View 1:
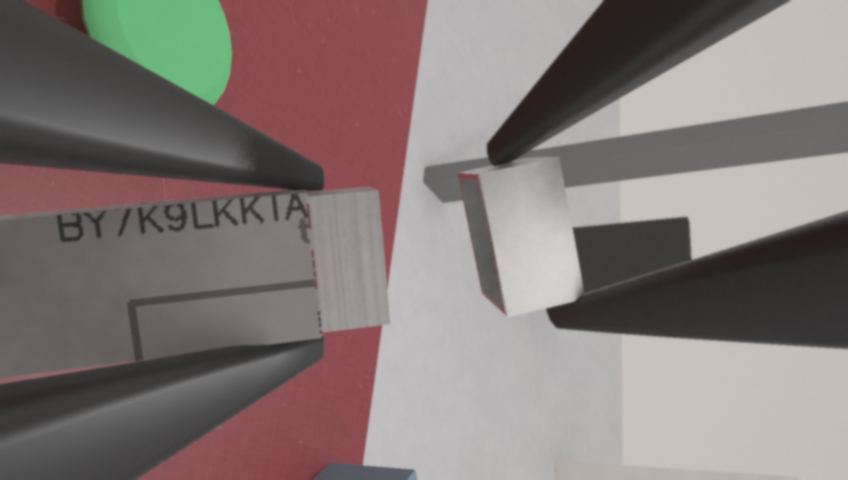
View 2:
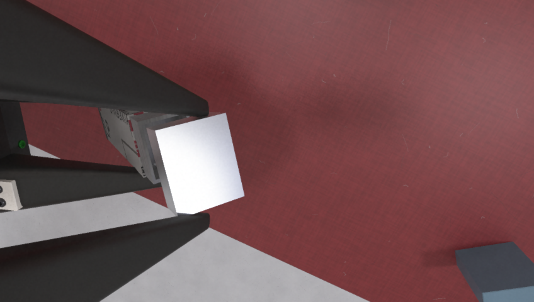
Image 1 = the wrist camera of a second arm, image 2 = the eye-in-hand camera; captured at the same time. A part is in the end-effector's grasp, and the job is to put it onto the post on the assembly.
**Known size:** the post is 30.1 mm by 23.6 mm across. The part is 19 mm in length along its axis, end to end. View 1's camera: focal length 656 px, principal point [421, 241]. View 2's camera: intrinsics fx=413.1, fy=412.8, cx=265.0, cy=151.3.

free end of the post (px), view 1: [378, 251]
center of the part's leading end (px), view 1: [480, 240]
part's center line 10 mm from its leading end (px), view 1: [519, 231]
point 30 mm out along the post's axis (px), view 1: [499, 238]
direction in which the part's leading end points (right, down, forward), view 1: [-0.97, 0.22, -0.09]
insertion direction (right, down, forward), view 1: [-0.98, 0.10, -0.16]
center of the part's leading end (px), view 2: [188, 159]
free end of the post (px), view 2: [170, 146]
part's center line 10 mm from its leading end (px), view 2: [195, 162]
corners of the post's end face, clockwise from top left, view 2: [137, 121], [187, 108], [200, 168], [153, 184]
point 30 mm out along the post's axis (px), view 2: [193, 161]
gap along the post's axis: 25 mm
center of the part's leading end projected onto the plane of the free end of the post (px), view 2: [170, 146]
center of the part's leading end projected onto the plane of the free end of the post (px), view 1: [378, 251]
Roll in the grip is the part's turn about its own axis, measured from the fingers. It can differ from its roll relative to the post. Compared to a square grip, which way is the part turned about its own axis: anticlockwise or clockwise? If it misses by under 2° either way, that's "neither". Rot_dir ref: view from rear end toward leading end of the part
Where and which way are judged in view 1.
anticlockwise
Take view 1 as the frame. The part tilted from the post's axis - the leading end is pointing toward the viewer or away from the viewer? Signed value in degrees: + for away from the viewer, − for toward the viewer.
4.0
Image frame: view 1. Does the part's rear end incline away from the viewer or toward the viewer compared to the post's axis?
toward
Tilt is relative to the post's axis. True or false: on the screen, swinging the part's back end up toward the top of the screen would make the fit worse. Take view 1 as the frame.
True
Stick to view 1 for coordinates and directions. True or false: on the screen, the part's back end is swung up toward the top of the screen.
True
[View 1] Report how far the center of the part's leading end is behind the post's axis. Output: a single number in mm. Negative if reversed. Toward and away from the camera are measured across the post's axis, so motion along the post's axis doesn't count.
0
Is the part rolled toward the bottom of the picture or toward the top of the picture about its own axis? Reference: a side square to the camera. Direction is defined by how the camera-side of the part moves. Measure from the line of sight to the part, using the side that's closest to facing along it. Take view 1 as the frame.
down
